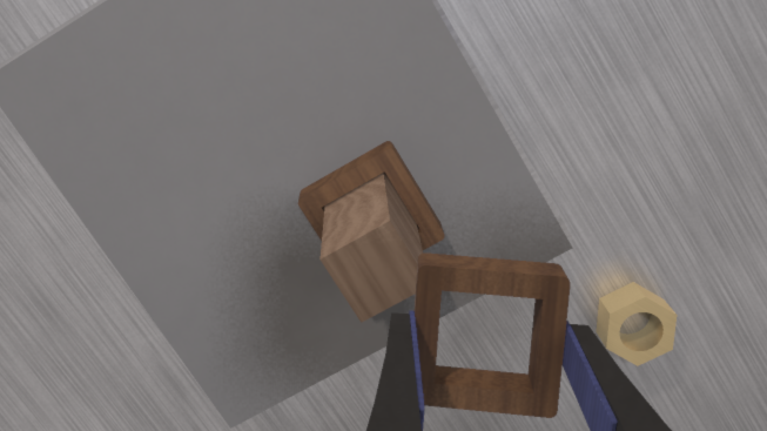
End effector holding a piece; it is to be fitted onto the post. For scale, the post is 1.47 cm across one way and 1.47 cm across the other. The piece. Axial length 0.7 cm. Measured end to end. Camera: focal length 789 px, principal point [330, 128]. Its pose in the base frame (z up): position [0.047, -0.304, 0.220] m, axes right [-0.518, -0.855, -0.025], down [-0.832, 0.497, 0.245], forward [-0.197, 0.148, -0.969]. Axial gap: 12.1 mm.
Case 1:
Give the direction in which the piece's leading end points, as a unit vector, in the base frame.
[-0.12, -0.02, -0.99]
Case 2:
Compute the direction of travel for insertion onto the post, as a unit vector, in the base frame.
[0.00, 0.00, -1.00]
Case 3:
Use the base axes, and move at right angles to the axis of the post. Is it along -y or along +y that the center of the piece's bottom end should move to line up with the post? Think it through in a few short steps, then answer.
Move right ≈ -16.8 mm, along [-0.32, -0.95, 0.00]
Move farther from the camera ≈ -7.7 mm, along [-0.95, 0.32, 0.00]
y: -16.8 × -0.95 + -7.7 × 0.32 = 13.5 mm
So: +y
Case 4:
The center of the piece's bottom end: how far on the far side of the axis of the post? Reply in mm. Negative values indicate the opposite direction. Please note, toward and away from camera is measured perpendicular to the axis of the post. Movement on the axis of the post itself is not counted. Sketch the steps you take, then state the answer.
Leading end at [484, 325], post at [375, 272]
Gap along the axis ≈ 12.1 mm
Pushed straight on, it lands at [473, 293]
Its miss has a component of 38.7 px farther from the camera
Scale that way ≈ 5.03 px/mm
Offset = 38.7 / 5.03 = 7.7 mm
So: 7.7
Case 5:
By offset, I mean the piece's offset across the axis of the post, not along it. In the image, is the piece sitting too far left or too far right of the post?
Right
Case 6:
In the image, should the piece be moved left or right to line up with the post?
Left
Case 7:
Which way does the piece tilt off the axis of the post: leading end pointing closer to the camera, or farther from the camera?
Farther
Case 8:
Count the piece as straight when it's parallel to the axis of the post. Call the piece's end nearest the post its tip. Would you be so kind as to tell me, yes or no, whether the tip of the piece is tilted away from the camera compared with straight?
Yes
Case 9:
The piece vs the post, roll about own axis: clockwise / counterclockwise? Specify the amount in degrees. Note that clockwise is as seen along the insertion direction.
Clockwise, 34°
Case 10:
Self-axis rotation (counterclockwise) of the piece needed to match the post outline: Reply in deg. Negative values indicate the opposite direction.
34
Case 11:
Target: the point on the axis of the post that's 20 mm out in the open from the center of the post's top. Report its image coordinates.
[379, 326]
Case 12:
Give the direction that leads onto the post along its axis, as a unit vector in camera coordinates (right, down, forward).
[0.03, -0.24, 0.97]
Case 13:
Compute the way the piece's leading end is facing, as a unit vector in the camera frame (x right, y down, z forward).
[0.11, -0.15, 0.98]
